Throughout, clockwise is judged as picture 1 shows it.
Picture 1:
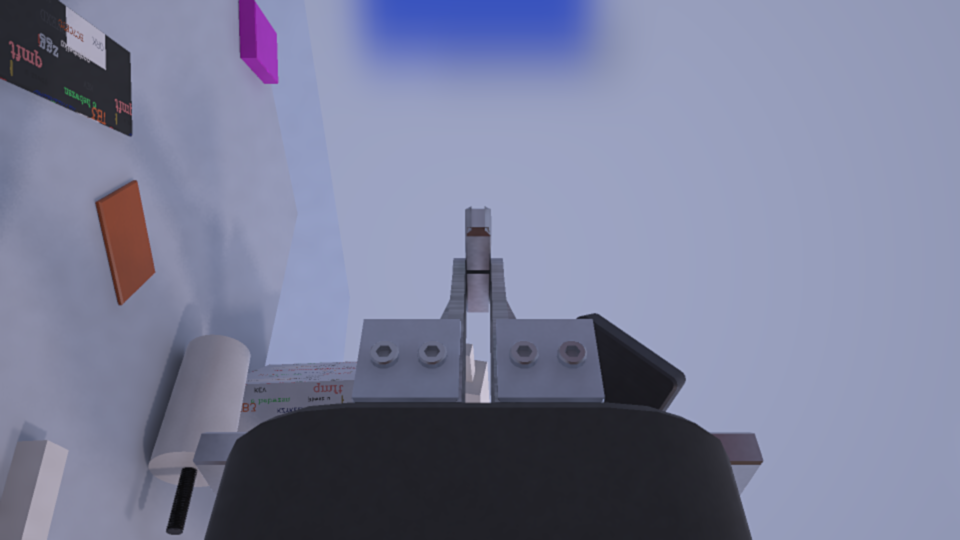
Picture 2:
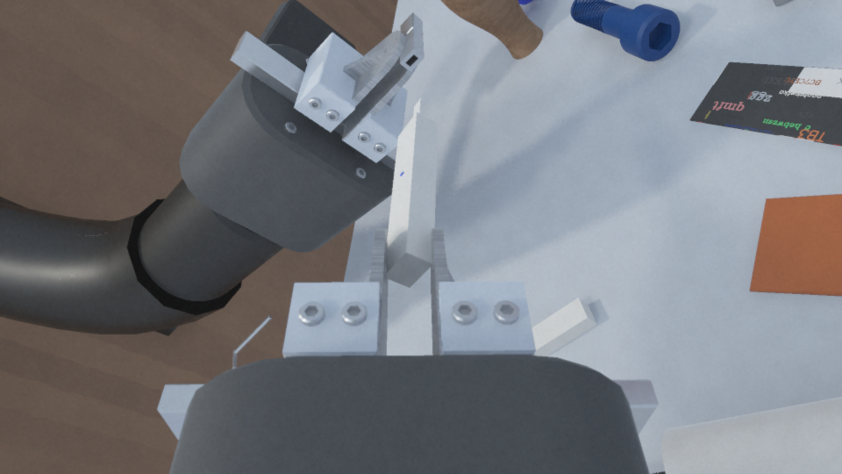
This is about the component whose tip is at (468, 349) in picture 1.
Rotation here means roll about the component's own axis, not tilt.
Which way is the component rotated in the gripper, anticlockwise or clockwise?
Anticlockwise
